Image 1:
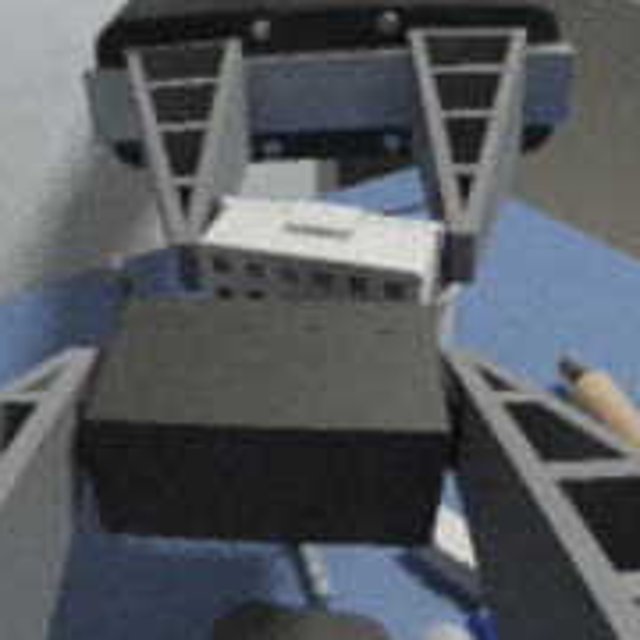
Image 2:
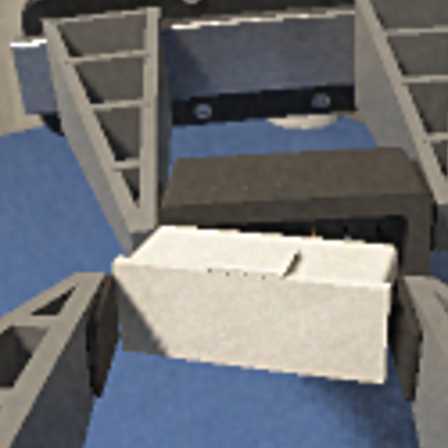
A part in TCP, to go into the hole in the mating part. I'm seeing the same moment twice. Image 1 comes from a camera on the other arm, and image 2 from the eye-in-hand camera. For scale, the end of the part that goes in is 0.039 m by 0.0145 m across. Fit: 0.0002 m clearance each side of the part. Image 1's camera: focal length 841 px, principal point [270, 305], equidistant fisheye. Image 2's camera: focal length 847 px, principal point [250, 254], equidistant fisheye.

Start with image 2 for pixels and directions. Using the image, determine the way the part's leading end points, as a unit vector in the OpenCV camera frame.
[0.28, -0.39, 0.88]
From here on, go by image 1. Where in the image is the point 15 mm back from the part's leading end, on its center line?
[330, 248]
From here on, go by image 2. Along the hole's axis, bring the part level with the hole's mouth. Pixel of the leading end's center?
[273, 242]
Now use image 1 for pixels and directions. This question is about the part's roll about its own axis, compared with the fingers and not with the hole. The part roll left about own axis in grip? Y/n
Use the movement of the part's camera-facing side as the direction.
no
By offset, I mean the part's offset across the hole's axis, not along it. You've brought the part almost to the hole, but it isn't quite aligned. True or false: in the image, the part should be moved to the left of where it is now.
True
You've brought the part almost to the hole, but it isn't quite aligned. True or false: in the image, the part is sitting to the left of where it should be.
False
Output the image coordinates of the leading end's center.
[306, 292]
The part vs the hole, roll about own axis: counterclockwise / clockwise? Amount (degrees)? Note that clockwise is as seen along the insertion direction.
clockwise, 2 degrees
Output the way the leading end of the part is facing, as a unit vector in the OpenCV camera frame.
[-0.33, 0.55, -0.77]
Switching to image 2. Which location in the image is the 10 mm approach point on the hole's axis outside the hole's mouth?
[300, 284]
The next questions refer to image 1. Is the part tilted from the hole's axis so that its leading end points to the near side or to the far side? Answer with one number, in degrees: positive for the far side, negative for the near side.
1
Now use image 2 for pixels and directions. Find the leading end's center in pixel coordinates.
[274, 276]
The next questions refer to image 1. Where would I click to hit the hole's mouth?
[276, 359]
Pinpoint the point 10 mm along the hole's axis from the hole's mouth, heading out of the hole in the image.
[280, 322]
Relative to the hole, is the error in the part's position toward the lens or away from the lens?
Toward the lens
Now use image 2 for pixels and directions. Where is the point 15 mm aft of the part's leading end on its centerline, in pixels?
[247, 319]
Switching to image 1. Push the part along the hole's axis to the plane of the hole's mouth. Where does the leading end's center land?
[303, 342]
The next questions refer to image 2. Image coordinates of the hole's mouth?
[297, 259]
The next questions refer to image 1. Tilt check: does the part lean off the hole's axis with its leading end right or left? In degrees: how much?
left, 16 degrees
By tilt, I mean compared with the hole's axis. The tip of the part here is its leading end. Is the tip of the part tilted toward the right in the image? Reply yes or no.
no
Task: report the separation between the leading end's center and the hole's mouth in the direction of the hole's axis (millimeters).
13.8 mm
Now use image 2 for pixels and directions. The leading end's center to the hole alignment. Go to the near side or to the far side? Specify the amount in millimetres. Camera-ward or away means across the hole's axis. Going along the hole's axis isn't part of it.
far side, 3.6 mm
